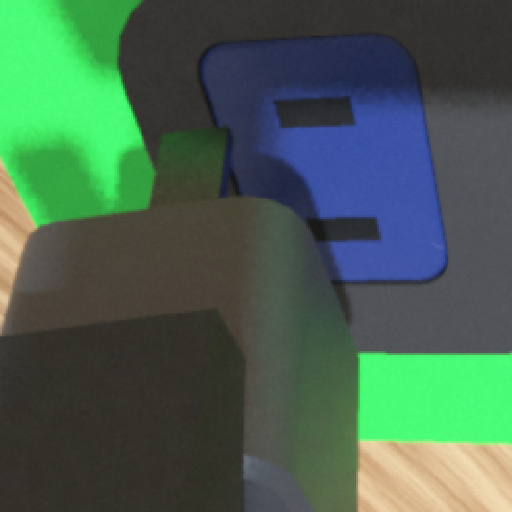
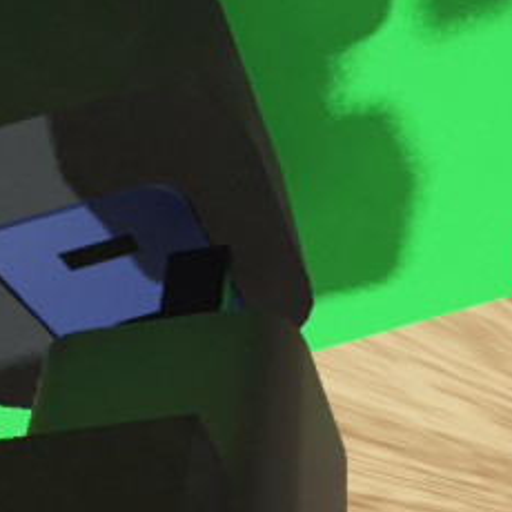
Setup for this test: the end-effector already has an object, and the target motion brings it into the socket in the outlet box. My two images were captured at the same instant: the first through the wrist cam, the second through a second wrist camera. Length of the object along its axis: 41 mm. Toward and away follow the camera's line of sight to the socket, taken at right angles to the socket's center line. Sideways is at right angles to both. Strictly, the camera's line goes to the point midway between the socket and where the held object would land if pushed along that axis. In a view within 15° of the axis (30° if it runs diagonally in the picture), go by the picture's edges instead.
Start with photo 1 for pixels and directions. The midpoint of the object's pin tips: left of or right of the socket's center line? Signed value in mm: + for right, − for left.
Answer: -8

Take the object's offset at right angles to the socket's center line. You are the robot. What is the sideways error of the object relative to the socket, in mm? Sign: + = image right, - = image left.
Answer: -8 mm

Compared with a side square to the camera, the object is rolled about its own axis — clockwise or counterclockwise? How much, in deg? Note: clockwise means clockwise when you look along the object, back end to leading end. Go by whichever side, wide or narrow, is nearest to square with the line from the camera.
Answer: 26° counterclockwise

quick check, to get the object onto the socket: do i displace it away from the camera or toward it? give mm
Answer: toward the camera, 6 mm

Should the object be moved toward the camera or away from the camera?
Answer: toward the camera

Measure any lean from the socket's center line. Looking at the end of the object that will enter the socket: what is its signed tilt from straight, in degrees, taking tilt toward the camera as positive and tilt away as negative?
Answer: 4°
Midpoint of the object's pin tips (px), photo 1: (223, 185)
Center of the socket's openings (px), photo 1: (329, 173)
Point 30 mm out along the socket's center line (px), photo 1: (227, 364)
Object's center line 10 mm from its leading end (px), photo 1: (213, 261)
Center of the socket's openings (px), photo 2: (127, 289)
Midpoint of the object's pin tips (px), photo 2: (222, 299)
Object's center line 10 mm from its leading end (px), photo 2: (215, 367)
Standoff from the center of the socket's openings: 4 mm
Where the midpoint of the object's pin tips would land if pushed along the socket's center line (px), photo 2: (216, 270)
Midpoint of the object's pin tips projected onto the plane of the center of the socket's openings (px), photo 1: (236, 166)
